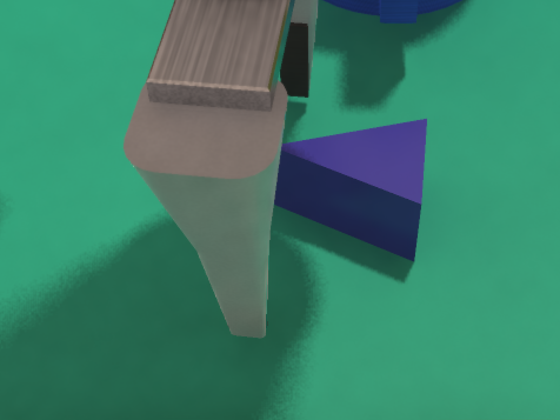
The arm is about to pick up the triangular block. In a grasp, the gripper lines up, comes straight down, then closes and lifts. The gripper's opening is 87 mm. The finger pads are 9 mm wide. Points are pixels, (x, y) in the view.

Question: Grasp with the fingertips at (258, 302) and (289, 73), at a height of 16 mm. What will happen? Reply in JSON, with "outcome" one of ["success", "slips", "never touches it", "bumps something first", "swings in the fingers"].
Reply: {"outcome": "success"}
